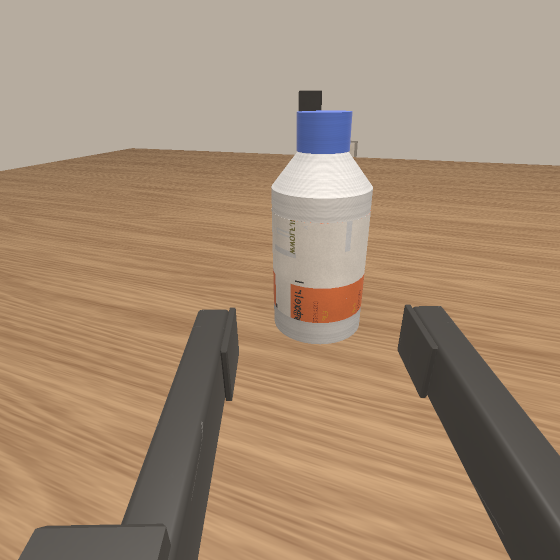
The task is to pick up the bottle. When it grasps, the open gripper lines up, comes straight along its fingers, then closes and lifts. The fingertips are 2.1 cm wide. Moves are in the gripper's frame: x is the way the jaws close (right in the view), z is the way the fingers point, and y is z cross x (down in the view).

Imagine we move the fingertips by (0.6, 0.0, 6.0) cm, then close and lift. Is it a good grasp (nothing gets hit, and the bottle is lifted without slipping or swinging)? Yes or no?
No
